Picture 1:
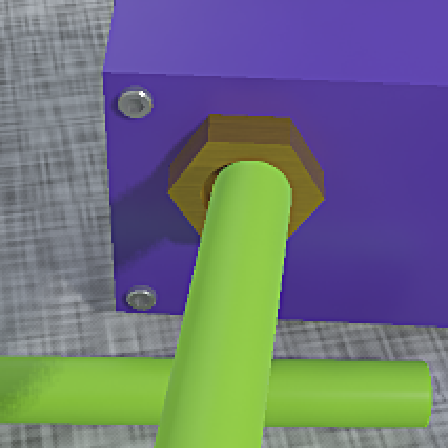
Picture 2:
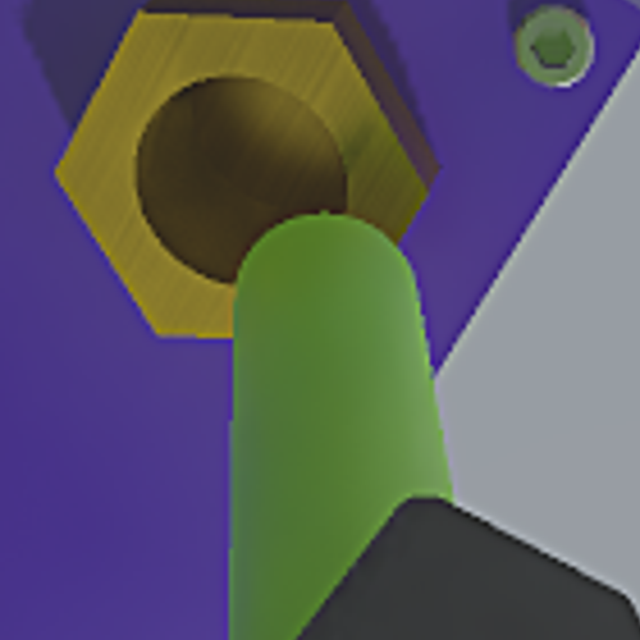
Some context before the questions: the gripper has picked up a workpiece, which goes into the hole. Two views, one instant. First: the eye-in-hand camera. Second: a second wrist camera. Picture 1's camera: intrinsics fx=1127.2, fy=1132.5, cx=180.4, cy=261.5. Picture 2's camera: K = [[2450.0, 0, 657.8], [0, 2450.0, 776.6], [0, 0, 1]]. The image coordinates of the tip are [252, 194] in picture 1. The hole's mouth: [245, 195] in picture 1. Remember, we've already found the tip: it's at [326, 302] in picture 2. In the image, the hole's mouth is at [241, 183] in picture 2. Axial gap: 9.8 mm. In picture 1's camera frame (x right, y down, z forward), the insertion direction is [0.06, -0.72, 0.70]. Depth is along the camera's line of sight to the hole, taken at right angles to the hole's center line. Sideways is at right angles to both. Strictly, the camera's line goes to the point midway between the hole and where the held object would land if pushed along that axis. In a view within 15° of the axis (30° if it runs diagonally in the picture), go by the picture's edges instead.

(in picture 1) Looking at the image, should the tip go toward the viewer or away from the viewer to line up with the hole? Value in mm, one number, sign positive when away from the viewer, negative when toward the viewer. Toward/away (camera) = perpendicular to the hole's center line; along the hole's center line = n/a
9

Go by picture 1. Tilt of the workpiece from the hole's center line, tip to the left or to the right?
Right

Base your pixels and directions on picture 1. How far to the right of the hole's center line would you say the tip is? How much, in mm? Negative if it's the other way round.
1

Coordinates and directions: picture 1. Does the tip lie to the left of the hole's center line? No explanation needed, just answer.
No

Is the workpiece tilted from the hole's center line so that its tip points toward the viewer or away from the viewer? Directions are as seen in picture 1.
Away

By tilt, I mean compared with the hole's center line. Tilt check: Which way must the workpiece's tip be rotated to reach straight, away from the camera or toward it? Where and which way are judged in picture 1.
The tip must be rotated 9° toward the camera.
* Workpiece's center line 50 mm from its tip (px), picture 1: [214, 407]
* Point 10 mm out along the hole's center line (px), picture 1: [244, 236]
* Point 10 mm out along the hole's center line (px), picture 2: [214, 223]
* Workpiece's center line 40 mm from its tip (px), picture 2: [345, 534]
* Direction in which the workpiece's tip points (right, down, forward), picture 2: [-0.14, -0.50, 0.86]
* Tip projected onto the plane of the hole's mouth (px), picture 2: [347, 260]
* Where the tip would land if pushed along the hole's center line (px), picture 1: [252, 155]

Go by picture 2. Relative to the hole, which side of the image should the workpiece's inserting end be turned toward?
Right

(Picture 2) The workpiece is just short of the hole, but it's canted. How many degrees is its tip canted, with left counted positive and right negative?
+9°
